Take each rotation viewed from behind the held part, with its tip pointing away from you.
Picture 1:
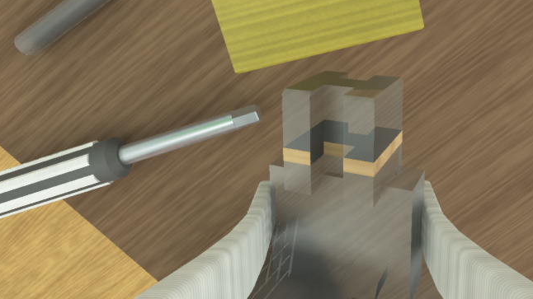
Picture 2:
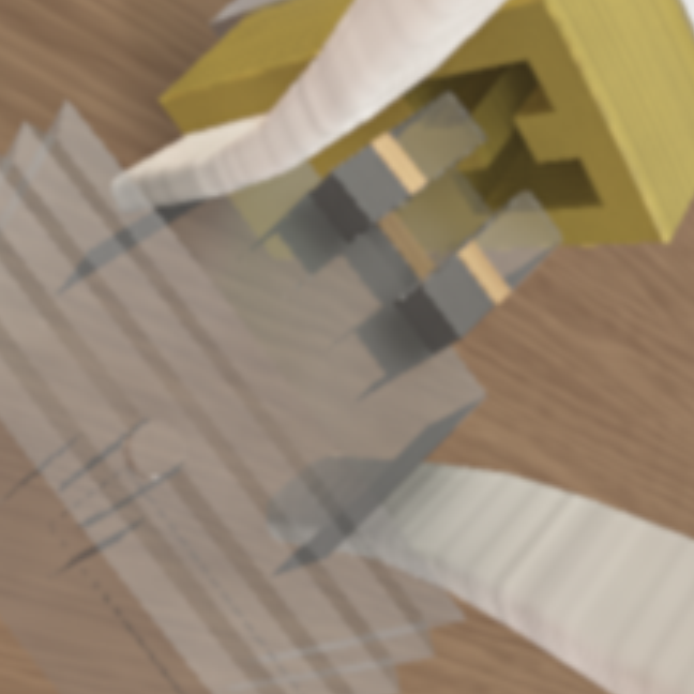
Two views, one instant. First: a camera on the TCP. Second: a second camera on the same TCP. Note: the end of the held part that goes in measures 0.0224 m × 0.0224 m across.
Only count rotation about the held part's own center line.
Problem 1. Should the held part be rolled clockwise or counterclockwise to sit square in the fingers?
Clockwise

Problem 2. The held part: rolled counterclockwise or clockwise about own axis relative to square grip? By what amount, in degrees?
23° counterclockwise
